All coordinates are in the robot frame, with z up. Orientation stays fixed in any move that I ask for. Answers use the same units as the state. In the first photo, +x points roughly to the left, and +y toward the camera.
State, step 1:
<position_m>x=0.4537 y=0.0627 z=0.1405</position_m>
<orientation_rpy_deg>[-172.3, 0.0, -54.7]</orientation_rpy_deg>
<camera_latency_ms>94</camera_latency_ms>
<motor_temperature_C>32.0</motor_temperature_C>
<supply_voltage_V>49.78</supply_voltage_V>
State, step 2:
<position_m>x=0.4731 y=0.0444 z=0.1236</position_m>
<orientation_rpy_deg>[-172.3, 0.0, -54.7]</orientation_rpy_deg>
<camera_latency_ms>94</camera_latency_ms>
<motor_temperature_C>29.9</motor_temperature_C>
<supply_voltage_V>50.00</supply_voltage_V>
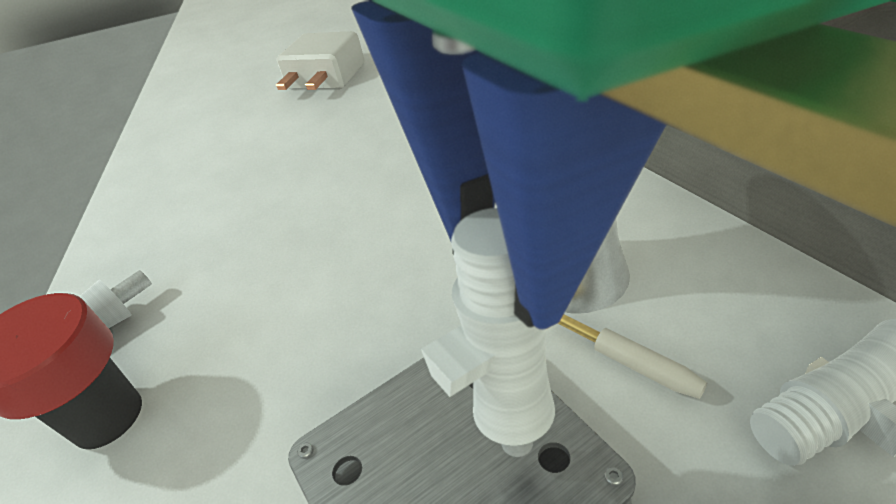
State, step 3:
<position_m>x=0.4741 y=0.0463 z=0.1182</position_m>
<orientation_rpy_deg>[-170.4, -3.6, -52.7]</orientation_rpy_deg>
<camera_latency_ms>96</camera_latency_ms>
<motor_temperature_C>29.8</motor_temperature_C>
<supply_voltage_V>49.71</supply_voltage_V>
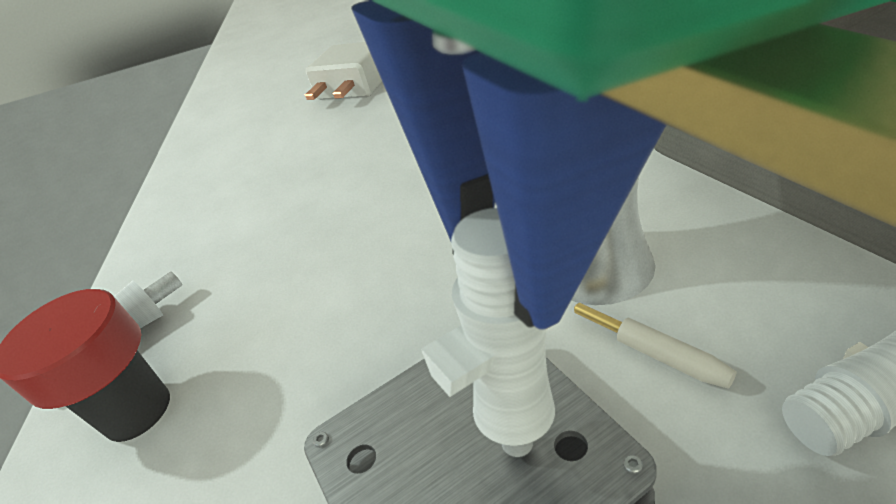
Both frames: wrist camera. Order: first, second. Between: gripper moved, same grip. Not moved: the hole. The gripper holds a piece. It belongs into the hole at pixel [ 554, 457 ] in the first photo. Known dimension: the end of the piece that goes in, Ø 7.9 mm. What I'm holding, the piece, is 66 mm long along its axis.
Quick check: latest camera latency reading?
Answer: 96 ms

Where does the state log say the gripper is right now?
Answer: x=0.4741 y=0.0463 z=0.1182

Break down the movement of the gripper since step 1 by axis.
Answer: x=0.0204 y=-0.0164 z=-0.0223

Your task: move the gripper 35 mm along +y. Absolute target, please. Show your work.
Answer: Now at x=0.4741 y=0.0463 z=0.1182
Move by x=0.0000 y=0.0350 z=0.0000
x: 0.4741 + 0.0000 = 0.4741
y: 0.0463 + 0.0350 = 0.0813
z: 0.1182 + 0.0000 = 0.1182
So: x=0.4741 y=0.0813 z=0.1182
